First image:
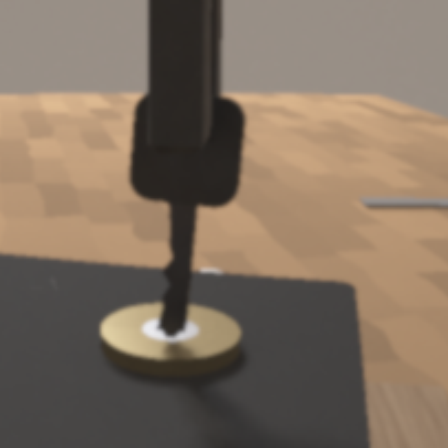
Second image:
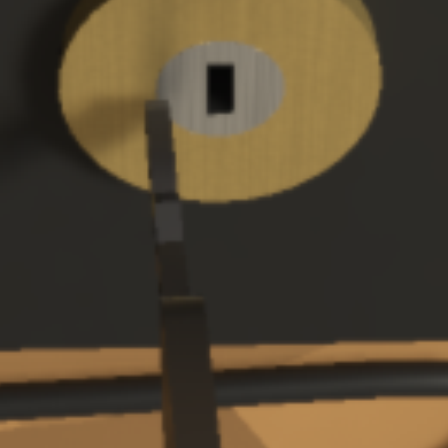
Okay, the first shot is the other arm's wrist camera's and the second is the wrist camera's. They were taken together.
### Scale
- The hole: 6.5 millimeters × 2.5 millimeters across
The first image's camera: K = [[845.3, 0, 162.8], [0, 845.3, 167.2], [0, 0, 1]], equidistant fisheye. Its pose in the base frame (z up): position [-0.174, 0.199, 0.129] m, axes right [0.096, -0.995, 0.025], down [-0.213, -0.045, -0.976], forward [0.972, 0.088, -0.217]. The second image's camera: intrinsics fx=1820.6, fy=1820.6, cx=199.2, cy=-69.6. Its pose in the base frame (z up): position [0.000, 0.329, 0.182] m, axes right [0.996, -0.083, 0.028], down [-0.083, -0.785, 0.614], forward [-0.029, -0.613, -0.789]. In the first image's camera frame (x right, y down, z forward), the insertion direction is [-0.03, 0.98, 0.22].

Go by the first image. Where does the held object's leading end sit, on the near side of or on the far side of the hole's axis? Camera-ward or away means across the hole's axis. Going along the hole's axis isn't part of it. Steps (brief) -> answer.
The first image: leading end at (170, 335), hole at (170, 329)
The second image: leading end at (156, 107), hole at (220, 89)
Let g be the gap along the axis, d the offset away from the first image's camera, and s the offset to the right in the first image
s ≈ 0.1 mm
In the first image it looks -1.4 mm out along the axis: 0.92 g + 0.4 d = -1.4
In the second image it looks -6.1 mm across the axis (right is positive): 0.99 d + 0.11 s = -6.1
Solving: g = 1.2 mm, d = -6.2 mm
=> near side
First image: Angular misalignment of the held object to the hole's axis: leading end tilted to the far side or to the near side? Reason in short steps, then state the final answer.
If it were straight, the held object would be seen about 66° from end-on
It's seen about 69° from end-on
Its back end leans 69 - 66 = 3° to the far side, so its leading end points to the near side
=> near side
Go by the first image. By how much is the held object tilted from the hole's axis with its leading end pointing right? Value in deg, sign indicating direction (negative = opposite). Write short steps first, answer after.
Leading end at (170, 335)
30 mm back along its center line: (183, 197)
If it were straight, that would be at (175, 198)
The difference has a component of 8.0 px right
At about 4.97 px/mm, that's 8.0 / 4.97 = 1.6 mm
Its back end leans asin(1.6 / 30) = 3° that way, so its leading end points left
=> -3
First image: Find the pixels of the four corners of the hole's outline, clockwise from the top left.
(157, 325), (186, 328), (184, 332), (155, 330)
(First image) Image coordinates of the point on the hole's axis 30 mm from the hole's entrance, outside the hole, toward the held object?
(174, 196)
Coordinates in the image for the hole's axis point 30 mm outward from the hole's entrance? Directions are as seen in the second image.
(233, 339)
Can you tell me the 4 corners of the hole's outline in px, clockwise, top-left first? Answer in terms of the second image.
(207, 64), (234, 63), (233, 113), (206, 114)
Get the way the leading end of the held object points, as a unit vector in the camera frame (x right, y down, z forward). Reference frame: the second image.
[-0.09, -0.65, 0.76]
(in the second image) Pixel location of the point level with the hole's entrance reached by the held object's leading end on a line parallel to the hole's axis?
(156, 98)
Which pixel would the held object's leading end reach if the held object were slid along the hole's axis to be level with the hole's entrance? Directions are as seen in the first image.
(170, 340)
